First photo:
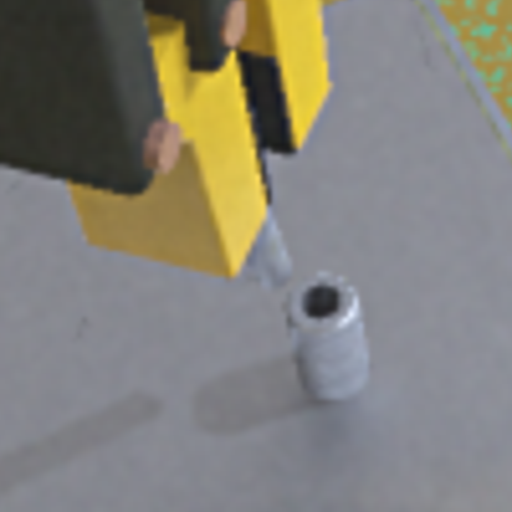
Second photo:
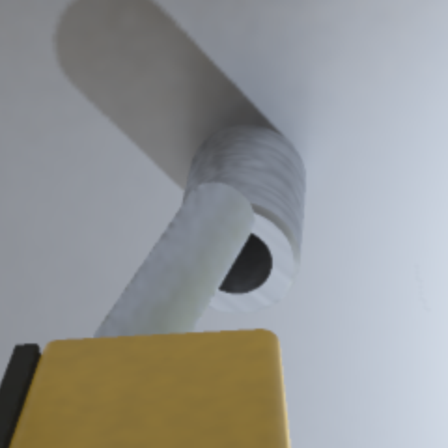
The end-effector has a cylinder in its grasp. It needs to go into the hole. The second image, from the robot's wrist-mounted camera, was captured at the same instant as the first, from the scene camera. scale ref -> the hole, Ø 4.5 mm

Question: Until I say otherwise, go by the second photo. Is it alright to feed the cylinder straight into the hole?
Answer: Not yet. Swing the cylinder's back end 12.4° right and 6.6° to the near side, pivoting on its tip. Shift the cylinder 1.3 mm right and 4.8 mm to the far side. Then slide it straight in.
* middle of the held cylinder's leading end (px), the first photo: (272, 271)
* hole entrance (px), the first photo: (320, 302)
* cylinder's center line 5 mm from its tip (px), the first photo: (265, 251)
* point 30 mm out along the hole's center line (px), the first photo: (285, 118)
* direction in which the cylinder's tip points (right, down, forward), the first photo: [0.11, 0.56, 0.82]
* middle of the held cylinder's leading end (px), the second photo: (219, 214)
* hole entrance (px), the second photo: (235, 261)
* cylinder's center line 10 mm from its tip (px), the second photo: (159, 309)
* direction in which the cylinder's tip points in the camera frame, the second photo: [0.17, -0.54, 0.82]
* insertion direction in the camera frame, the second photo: [-0.06, -0.50, 0.87]
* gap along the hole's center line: 3.6 mm
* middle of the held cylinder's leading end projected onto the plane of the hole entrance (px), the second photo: (224, 187)
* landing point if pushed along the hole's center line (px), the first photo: (277, 292)
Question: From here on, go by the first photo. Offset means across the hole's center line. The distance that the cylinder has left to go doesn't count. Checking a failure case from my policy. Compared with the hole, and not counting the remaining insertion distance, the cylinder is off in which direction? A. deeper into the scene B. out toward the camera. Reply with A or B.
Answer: A
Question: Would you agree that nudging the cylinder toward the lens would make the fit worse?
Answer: No
